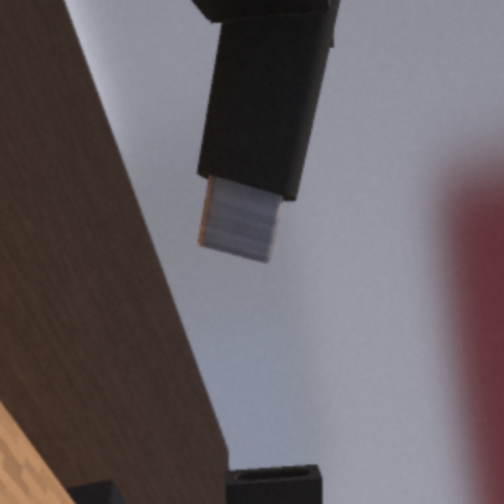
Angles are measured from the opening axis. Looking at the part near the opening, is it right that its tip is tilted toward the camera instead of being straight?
Yes

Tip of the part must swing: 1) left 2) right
2

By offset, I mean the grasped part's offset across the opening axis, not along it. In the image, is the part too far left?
Yes
